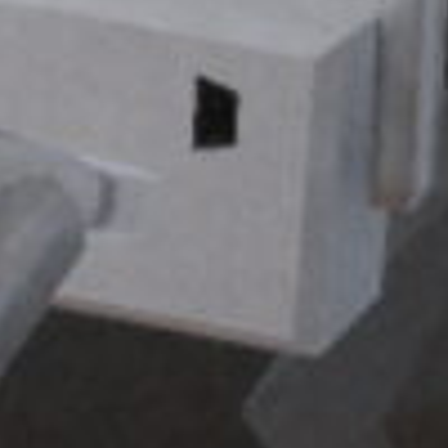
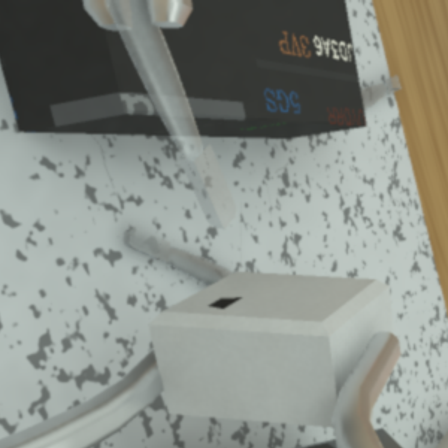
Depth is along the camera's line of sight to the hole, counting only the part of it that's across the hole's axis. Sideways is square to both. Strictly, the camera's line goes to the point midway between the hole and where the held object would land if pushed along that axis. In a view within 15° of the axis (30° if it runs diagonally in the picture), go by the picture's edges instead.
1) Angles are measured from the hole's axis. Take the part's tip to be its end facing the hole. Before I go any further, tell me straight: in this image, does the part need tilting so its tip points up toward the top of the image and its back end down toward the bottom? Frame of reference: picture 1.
Yes
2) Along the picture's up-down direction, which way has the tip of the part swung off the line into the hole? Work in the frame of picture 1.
Downward
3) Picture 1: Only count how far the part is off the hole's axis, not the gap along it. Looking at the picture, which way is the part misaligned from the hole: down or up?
Down
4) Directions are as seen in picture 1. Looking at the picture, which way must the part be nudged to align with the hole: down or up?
Up
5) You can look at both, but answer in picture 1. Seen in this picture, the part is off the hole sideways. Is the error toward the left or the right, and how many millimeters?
Toward the left, 0.8 mm
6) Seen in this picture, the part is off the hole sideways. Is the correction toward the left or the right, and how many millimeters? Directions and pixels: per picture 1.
Toward the right, 0.8 mm
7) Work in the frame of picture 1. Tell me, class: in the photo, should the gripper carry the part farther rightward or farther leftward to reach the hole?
It should carry it farther rightward.
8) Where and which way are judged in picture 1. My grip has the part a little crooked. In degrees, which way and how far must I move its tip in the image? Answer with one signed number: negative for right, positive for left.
-5°
